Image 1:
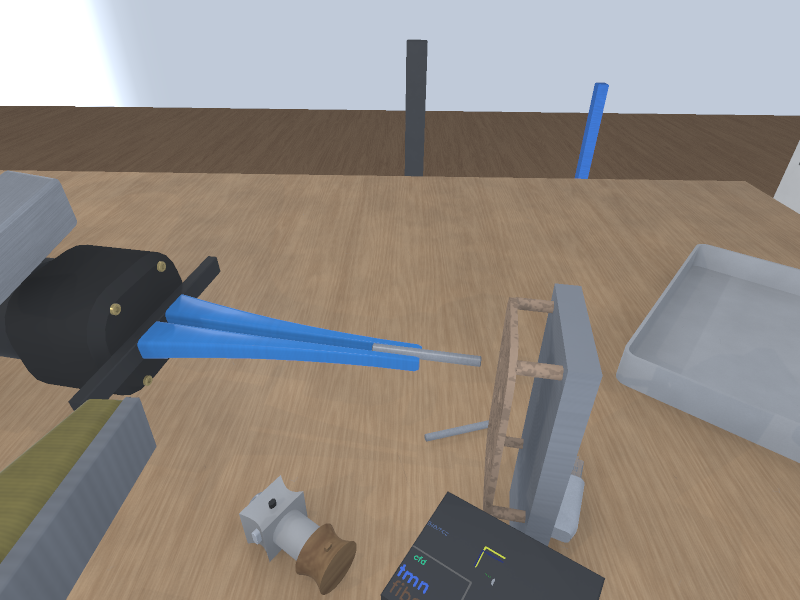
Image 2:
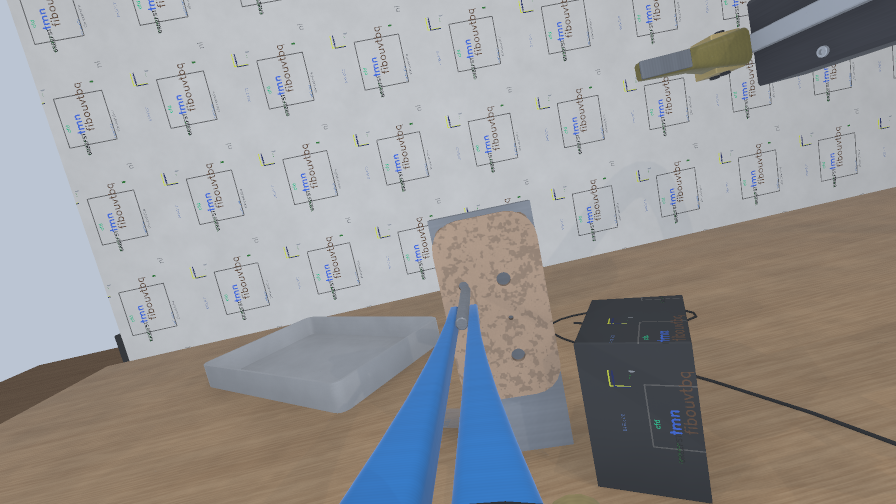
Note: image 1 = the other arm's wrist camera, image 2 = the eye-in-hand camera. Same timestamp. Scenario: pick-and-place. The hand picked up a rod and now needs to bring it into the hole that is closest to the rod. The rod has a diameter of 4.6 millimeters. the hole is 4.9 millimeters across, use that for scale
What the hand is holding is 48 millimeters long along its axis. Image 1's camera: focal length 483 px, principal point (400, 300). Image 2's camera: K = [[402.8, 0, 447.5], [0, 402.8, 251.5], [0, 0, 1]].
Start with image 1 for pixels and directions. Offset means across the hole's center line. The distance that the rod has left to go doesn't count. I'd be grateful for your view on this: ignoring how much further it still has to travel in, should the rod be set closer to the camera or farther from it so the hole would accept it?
farther
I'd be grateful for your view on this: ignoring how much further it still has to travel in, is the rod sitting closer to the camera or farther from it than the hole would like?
closer
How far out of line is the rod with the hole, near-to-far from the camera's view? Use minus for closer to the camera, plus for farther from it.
-1.0 mm
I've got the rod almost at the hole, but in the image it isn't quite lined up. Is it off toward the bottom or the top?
bottom
